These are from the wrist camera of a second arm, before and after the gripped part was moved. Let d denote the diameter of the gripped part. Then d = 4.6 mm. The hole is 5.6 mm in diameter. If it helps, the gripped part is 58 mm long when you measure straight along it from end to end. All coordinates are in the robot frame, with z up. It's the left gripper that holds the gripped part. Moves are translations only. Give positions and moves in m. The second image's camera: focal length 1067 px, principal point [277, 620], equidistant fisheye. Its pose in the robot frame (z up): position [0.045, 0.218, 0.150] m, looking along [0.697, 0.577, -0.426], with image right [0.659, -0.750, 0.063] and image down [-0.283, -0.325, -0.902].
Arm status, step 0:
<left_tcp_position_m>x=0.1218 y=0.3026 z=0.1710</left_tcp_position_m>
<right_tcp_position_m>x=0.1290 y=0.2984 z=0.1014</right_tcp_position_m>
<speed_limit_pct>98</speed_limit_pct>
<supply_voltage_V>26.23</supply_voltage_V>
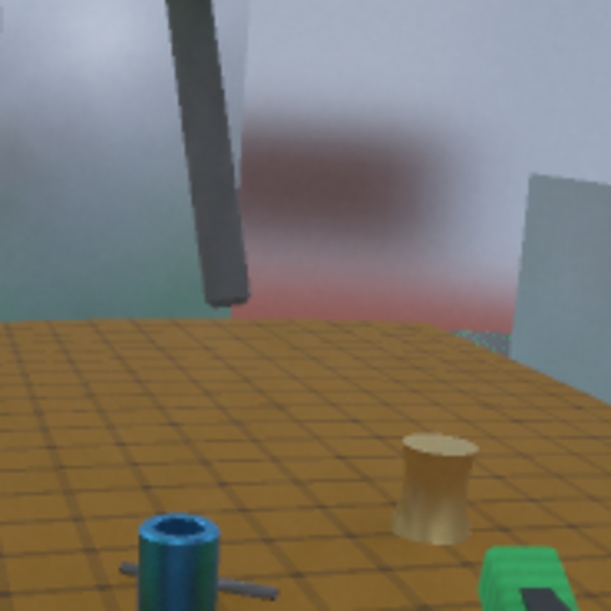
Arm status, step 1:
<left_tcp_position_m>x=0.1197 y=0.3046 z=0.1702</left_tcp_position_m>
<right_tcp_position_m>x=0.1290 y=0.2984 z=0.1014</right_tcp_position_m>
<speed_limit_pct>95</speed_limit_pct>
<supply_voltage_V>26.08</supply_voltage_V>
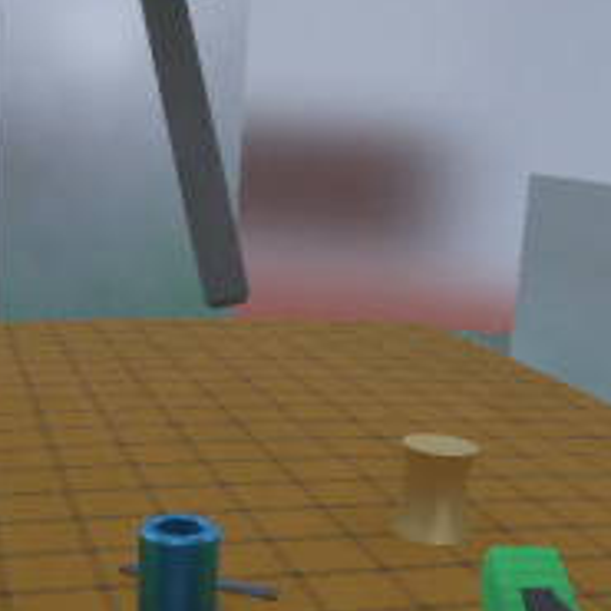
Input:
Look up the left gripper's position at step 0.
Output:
x=0.1218 y=0.3026 z=0.1710
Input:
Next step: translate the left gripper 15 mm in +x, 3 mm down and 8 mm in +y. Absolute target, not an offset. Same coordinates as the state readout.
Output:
x=0.1347 y=0.3126 z=0.1672
